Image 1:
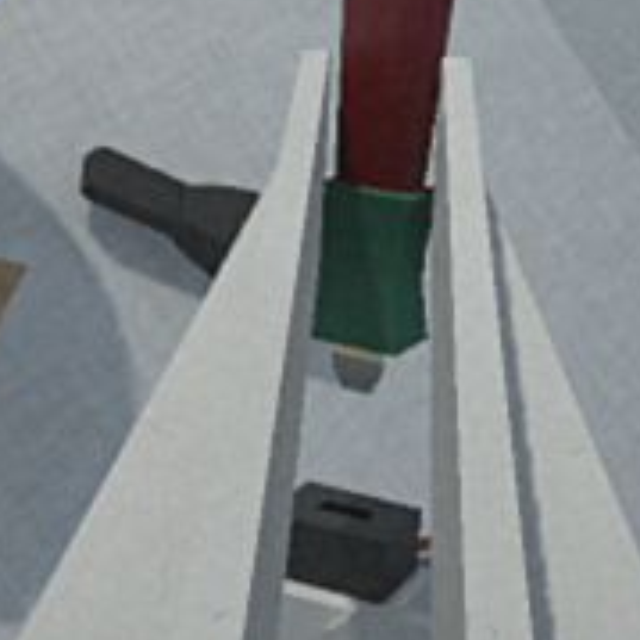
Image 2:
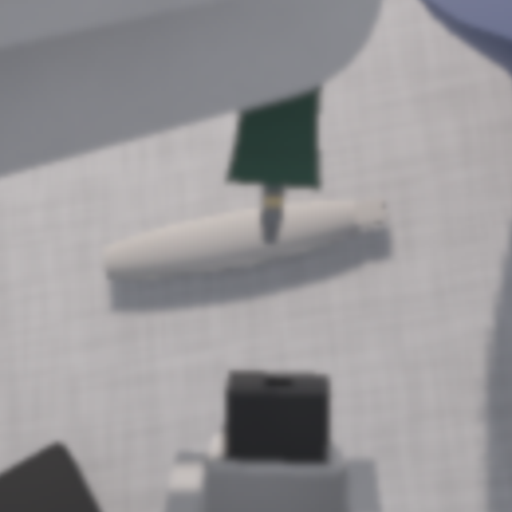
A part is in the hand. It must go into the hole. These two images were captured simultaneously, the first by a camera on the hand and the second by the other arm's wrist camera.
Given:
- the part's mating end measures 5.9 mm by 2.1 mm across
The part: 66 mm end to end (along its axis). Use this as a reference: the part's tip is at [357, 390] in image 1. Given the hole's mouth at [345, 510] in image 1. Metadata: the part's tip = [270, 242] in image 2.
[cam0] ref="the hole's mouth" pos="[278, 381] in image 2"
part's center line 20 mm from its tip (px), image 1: [376, 206]
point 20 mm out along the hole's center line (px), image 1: [360, 329]
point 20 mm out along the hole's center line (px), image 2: [286, 180]
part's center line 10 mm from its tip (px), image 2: [277, 141]
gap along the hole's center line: 13.9 mm
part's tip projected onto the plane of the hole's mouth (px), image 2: [264, 382]
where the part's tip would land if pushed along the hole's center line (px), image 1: [347, 516]
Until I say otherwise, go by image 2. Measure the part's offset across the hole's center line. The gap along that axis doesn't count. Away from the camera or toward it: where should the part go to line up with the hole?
Away from it
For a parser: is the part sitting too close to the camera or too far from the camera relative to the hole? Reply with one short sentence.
It is too close to the camera.
